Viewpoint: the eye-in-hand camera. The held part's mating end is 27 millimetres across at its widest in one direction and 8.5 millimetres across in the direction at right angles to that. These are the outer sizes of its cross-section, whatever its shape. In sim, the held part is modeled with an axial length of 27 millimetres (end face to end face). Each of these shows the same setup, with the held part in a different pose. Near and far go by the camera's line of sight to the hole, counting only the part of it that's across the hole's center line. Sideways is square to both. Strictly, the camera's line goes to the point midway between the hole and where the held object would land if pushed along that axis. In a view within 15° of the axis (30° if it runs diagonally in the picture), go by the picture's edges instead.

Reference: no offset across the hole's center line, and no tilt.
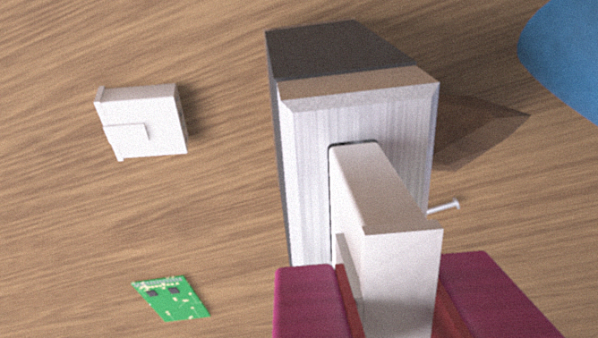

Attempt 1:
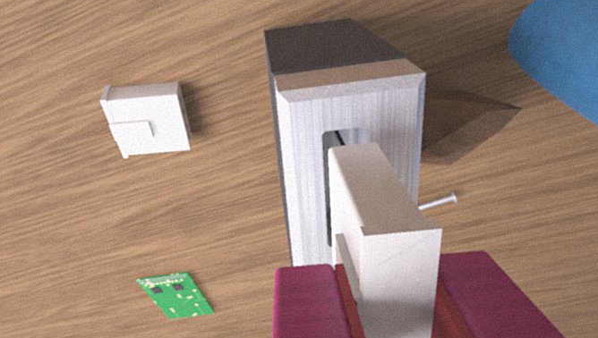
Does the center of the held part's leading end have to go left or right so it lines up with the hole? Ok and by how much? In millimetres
0 mm
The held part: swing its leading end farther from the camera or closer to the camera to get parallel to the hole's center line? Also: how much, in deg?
0°
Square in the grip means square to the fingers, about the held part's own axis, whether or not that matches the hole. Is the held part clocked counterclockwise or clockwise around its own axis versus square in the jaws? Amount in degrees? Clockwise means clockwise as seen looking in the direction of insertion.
Counterclockwise, 1°
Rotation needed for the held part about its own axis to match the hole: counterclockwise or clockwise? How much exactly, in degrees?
0°
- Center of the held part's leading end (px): (353, 208)
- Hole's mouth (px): (347, 191)
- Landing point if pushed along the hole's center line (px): (346, 191)
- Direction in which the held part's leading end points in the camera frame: [0.03, -0.47, 0.88]

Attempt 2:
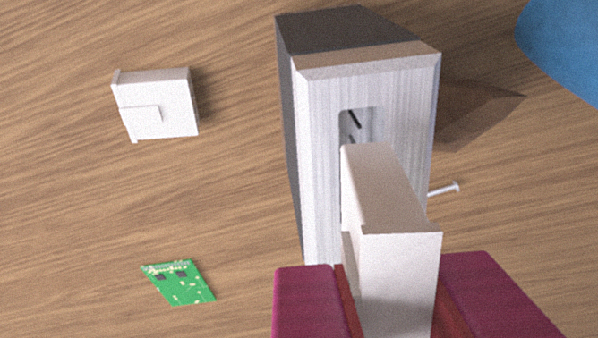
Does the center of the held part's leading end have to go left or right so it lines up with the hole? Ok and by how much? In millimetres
Right, 2 mm
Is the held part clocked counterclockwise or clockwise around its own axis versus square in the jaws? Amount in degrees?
0°
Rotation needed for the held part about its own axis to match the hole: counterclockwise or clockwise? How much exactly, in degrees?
0°
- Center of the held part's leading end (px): (364, 206)
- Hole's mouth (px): (361, 170)
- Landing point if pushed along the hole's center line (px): (352, 179)
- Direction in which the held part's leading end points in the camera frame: [0.11, -0.49, 0.87]

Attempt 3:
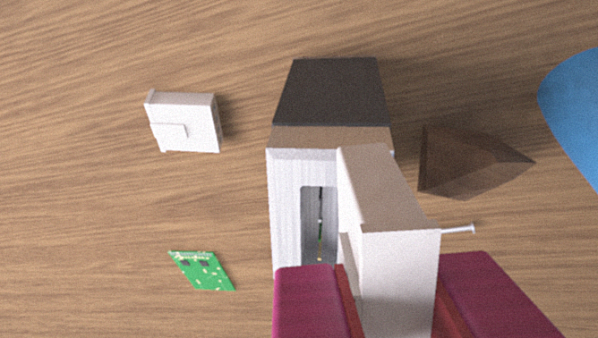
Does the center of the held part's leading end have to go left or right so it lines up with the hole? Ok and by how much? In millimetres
Left, 9 mm
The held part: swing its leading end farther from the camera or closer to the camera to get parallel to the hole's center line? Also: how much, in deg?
Closer, 3°
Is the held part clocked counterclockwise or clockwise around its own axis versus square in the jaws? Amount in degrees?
0°
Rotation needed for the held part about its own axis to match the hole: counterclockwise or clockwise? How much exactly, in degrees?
Clockwise, 3°
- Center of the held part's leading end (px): (361, 208)
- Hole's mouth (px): (319, 234)
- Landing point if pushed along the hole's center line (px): (359, 176)
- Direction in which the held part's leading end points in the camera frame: [0.09, -0.47, 0.88]

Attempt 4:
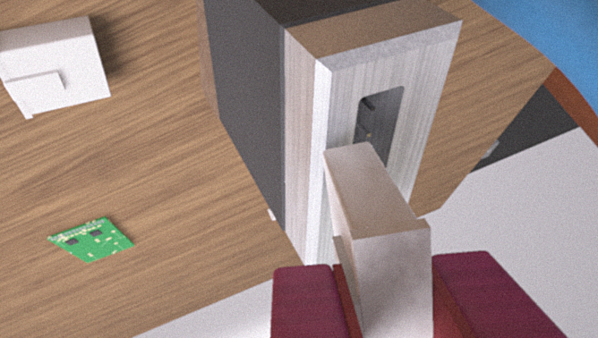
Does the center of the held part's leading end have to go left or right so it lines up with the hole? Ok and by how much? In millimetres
Right, 9 mm
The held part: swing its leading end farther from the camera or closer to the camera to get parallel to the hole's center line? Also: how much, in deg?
Closer, 25°
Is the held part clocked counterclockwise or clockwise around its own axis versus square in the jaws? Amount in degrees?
Counterclockwise, 5°
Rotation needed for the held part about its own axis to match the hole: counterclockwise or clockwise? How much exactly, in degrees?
Clockwise, 5°
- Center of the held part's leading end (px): (353, 208)
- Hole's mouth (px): (371, 151)
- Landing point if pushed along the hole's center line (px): (337, 187)
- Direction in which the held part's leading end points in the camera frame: [0.03, -0.47, 0.88]

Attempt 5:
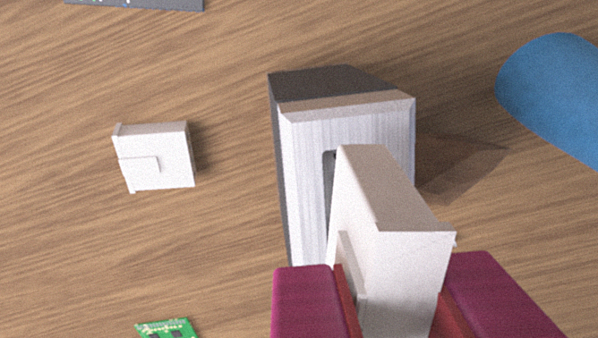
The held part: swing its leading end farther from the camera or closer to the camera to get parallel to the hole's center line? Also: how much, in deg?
Farther, 8°
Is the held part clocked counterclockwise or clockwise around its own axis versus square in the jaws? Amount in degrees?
Clockwise, 6°
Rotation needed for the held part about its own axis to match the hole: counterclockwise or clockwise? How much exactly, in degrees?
Counterclockwise, 6°
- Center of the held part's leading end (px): (353, 208)
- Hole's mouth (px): (346, 209)
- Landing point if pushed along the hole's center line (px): (343, 190)
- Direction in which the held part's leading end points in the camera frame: [0.03, -0.47, 0.88]

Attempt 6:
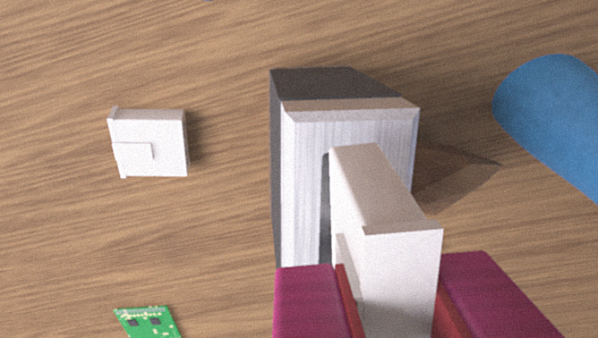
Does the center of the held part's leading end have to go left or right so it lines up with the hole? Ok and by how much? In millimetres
Left, 3 mm
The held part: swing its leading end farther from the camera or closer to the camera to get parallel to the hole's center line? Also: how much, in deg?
Farther, 7°
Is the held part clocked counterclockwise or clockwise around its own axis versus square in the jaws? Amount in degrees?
0°
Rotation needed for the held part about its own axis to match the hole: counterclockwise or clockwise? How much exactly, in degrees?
Clockwise, 5°
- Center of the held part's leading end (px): (353, 208)
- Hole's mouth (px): (341, 213)
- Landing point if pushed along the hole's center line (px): (343, 189)
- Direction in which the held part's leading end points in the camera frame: [0.03, -0.47, 0.88]

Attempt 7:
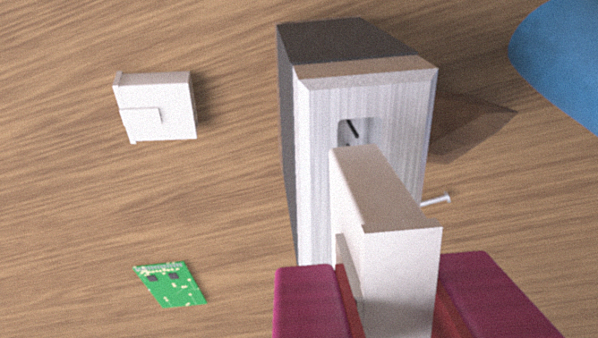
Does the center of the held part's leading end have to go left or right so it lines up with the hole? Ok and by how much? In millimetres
Right, 3 mm
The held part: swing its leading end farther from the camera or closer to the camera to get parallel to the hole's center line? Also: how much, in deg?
Closer, 1°
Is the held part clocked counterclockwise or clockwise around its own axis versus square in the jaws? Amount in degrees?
0°
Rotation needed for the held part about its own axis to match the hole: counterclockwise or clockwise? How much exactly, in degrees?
Clockwise, 2°
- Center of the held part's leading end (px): (353, 209)
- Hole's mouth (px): (357, 178)
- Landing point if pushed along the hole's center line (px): (341, 179)
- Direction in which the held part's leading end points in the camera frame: [0.03, -0.46, 0.89]
